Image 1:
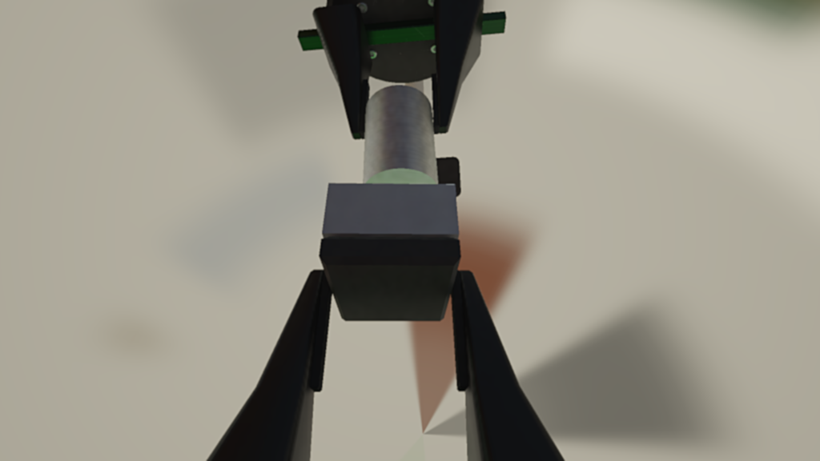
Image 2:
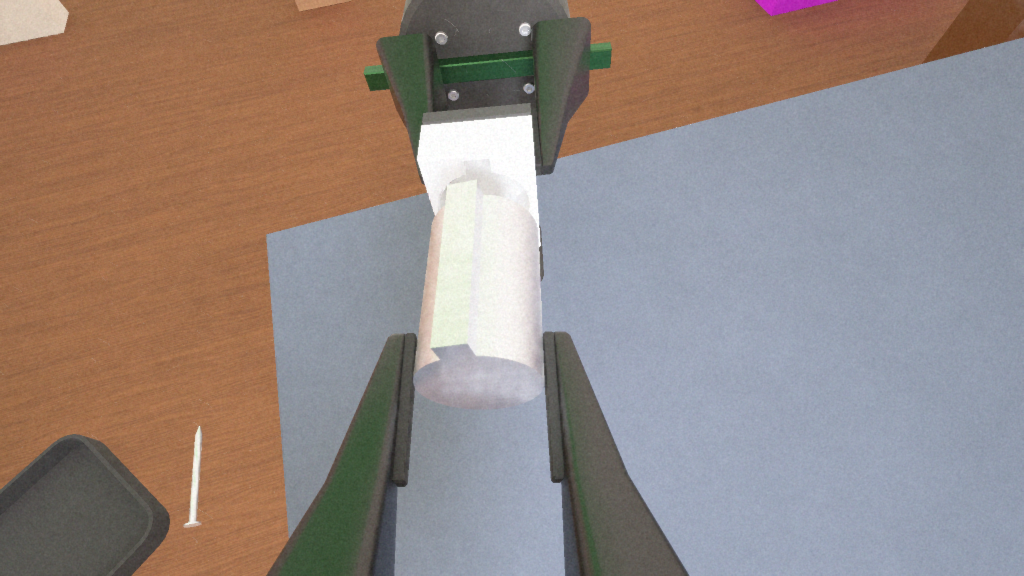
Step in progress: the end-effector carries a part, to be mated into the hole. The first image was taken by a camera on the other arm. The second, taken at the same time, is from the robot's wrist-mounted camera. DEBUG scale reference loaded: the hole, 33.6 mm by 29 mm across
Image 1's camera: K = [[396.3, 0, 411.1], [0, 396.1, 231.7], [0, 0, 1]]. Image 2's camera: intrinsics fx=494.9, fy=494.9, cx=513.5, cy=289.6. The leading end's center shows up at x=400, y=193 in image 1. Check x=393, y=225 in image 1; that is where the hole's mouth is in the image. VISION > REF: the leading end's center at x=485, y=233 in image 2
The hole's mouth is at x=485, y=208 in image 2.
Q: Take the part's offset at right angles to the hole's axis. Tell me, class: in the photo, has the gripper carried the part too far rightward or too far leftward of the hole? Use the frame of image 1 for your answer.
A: It has carried it too far rightward.
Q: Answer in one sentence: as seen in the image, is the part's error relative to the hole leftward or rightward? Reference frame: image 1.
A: Its error is rightward.
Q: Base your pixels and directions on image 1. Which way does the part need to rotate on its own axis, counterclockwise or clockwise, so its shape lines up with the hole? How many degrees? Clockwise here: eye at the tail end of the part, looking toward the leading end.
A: Clockwise, 9°
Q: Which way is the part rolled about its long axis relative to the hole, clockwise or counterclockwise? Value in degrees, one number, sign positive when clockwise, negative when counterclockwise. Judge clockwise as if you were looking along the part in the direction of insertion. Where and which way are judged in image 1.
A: -9
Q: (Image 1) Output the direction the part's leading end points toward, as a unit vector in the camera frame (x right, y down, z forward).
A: [0.03, 0.85, -0.52]
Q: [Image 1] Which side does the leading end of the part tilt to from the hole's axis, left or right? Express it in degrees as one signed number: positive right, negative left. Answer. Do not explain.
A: 1
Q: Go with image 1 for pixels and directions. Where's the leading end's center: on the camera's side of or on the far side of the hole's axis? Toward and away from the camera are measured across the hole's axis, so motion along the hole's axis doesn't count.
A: Far side
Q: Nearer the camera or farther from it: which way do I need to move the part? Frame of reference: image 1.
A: Nearer the camera.
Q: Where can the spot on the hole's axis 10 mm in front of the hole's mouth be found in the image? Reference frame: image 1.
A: x=393, y=200
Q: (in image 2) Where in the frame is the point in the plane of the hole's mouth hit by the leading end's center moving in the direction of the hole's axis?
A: x=485, y=172
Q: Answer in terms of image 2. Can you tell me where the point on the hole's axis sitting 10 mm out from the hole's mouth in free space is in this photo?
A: x=484, y=231
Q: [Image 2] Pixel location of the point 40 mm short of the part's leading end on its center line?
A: x=479, y=368
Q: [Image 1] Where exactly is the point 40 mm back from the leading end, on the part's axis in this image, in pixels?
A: x=399, y=118
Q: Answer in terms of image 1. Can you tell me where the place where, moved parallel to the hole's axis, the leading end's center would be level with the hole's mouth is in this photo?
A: x=400, y=249
